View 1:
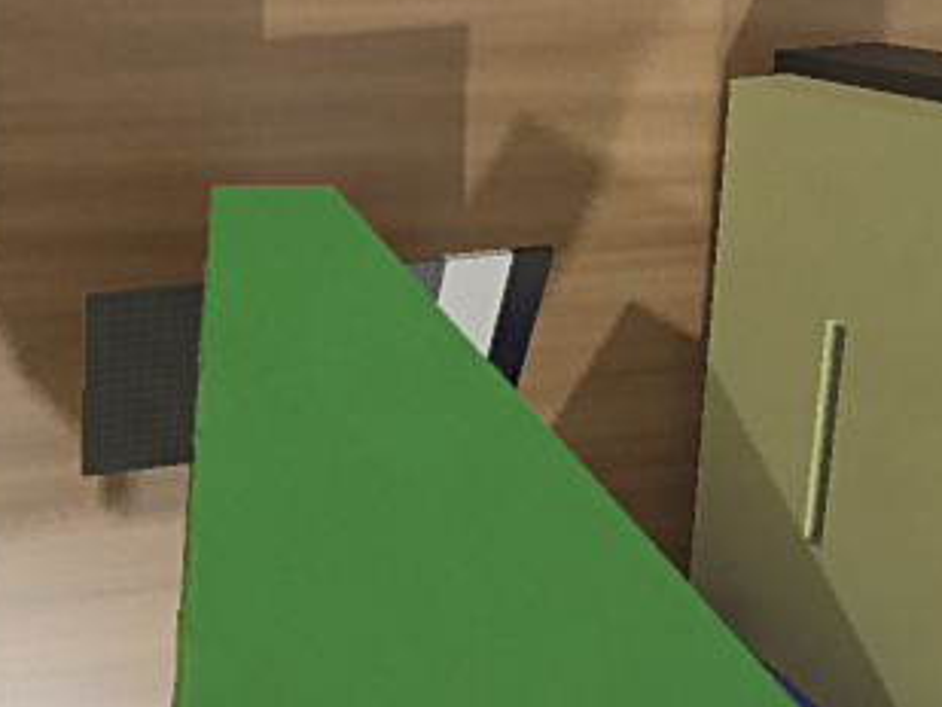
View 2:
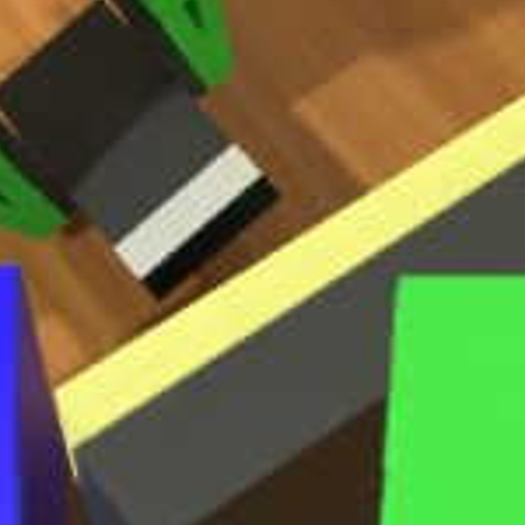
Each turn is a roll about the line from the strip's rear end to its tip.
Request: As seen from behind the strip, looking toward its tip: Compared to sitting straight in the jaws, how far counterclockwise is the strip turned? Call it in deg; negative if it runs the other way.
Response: 2
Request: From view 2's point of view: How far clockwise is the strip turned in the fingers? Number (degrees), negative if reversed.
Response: 2
